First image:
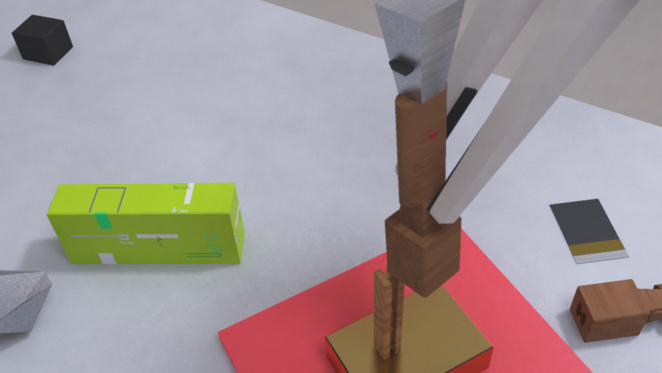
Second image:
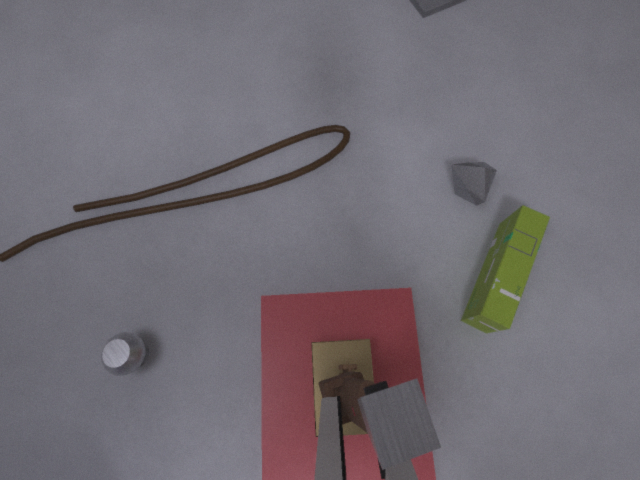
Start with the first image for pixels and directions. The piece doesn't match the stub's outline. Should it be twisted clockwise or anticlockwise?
clockwise
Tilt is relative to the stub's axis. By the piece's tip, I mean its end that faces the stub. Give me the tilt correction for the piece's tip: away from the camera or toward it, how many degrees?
Away from the camera, 5.0°
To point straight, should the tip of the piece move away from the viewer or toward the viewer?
away
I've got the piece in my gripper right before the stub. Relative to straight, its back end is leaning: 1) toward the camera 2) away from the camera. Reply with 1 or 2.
2
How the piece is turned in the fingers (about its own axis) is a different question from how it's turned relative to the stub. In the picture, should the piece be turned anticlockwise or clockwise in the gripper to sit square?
clockwise
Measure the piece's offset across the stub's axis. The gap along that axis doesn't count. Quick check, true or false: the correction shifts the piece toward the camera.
True
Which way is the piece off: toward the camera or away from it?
Away from the camera, 1.3 mm.
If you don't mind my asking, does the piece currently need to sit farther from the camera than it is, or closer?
closer
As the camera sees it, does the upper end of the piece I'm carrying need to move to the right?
Yes
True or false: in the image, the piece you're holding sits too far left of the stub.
False
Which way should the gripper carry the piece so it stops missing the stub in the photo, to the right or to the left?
It should carry it to the left.
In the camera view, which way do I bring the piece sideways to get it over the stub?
To the left
